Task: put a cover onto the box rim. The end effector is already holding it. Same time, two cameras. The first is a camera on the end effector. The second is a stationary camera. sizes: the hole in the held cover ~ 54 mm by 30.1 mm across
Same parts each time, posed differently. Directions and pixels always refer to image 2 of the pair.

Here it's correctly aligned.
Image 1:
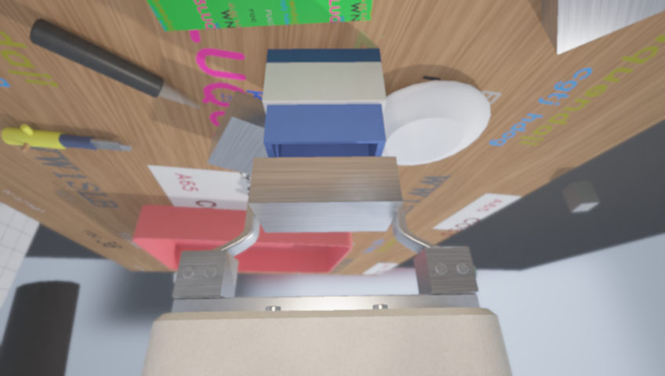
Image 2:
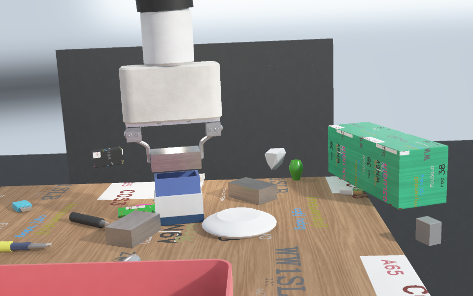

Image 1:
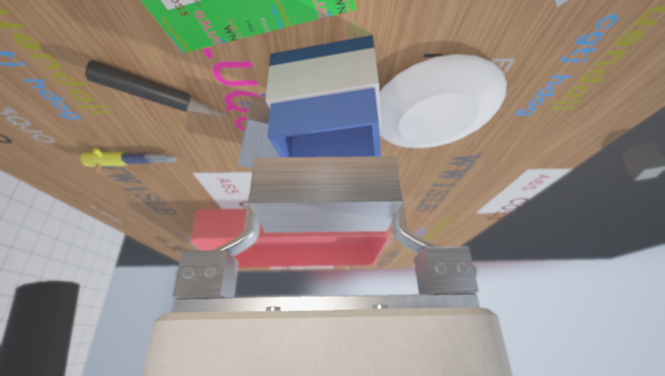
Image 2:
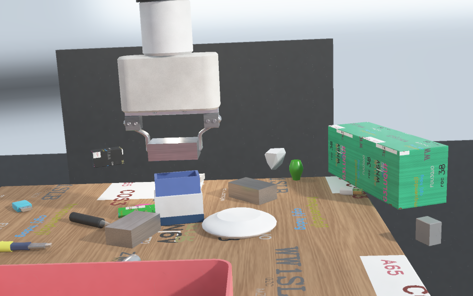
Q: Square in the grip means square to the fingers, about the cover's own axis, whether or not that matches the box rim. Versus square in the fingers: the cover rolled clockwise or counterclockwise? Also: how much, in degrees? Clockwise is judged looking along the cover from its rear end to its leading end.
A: 0°
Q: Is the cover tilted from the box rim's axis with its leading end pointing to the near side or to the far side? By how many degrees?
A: 0°
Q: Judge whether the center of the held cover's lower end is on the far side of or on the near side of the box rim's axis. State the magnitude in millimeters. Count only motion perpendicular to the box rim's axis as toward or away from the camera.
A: 5.6 mm to the far side
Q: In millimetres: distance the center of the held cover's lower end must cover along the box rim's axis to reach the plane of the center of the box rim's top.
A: 20.4 mm
